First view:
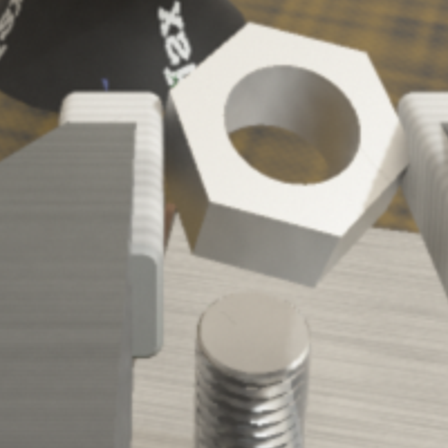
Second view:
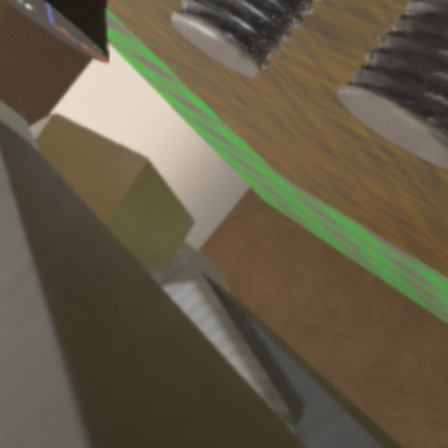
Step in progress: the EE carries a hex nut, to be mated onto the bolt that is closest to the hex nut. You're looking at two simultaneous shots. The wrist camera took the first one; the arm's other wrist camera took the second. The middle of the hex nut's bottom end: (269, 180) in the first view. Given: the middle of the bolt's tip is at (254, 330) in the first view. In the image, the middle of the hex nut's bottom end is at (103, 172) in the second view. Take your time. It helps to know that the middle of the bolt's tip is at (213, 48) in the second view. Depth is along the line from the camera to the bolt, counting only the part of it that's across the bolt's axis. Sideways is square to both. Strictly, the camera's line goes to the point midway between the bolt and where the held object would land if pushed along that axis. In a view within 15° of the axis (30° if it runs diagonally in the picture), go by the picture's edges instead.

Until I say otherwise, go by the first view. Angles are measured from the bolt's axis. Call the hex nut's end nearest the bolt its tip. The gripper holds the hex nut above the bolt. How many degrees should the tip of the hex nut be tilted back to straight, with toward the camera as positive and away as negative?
+20.3°
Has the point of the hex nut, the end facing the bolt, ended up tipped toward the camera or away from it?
Away from it
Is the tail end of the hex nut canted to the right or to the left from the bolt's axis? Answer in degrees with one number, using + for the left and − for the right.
-9.7
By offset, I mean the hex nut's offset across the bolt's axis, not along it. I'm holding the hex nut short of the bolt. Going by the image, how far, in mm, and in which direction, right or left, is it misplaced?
1 mm, right
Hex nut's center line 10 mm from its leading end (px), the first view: (292, 124)
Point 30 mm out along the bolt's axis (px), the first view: (266, 85)
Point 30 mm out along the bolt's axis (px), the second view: (50, 251)
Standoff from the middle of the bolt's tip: 19 mm
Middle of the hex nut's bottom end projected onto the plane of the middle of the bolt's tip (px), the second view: (206, 43)
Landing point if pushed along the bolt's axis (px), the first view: (261, 328)
